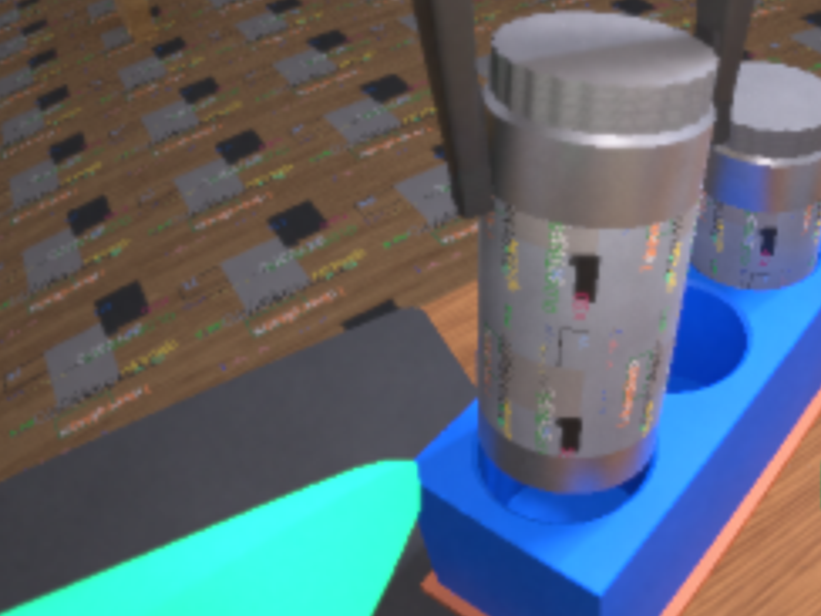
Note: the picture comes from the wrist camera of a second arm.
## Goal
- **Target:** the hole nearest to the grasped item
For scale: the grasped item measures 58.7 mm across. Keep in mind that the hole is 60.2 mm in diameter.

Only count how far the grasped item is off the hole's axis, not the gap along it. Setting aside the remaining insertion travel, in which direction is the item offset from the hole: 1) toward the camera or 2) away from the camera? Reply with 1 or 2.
1
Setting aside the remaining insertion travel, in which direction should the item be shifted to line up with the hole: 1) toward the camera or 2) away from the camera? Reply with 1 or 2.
2
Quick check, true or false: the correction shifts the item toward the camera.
False
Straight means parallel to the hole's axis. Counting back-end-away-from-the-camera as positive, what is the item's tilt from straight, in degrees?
6 degrees
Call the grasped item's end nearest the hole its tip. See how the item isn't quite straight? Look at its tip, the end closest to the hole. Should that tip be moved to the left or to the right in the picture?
Right
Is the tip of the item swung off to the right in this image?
No.
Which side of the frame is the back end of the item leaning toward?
Right
